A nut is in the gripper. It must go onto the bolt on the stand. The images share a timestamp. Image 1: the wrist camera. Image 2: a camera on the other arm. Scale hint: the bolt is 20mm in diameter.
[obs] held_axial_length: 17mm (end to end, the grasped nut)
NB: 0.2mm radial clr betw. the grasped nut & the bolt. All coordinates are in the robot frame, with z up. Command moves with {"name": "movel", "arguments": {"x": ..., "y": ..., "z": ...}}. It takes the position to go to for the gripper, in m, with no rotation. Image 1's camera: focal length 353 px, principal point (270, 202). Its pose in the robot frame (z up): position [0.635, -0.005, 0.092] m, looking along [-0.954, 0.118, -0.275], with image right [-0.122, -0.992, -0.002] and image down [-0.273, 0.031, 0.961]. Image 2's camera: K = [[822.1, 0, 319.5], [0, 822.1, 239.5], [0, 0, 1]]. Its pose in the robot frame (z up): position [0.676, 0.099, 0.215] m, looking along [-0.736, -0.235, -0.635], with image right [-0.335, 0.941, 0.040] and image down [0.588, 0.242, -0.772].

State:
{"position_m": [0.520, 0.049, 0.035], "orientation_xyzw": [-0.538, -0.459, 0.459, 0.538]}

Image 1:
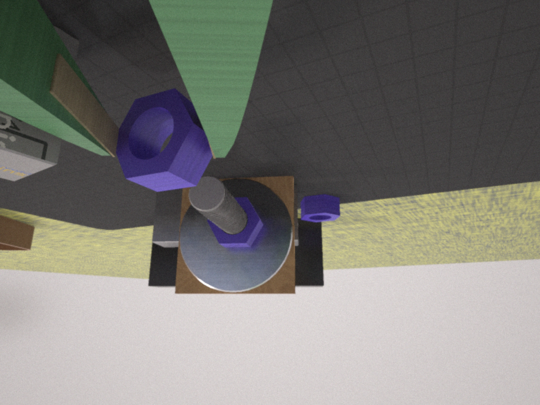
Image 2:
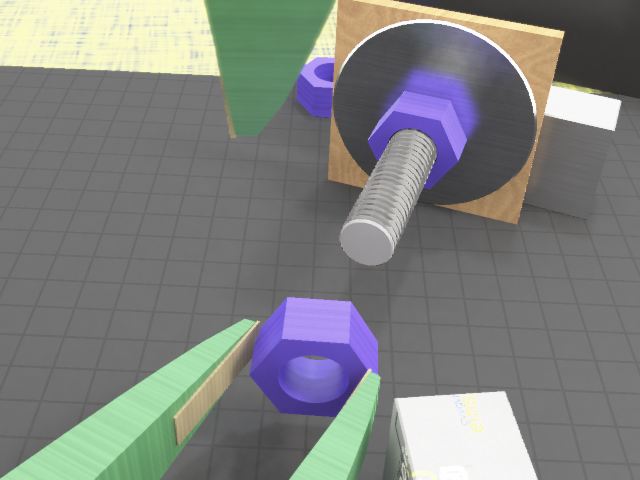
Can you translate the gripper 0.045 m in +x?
{"name": "movel", "arguments": {"x": 0.565, "y": 0.049, "z": 0.035}}
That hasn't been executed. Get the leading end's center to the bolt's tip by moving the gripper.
{"name": "movel", "arguments": {"x": 0.477, "y": 0.051, "z": 0.039}}
